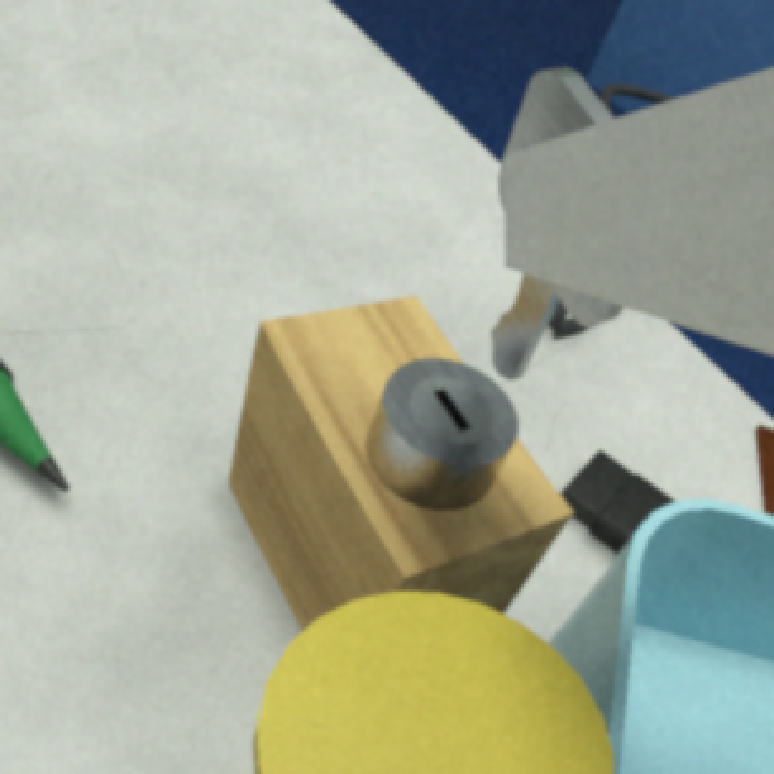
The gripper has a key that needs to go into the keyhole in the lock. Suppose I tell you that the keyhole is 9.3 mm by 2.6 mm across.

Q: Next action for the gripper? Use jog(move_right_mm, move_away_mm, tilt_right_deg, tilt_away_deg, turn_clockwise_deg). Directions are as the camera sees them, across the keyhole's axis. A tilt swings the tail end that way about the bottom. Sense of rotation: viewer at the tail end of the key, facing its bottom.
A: jog(-4.3, -6.6, 1, 15, 0)
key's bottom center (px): [500, 367]
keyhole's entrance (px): [452, 409]
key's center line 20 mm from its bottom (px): [529, 300]
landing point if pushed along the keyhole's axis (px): [486, 396]
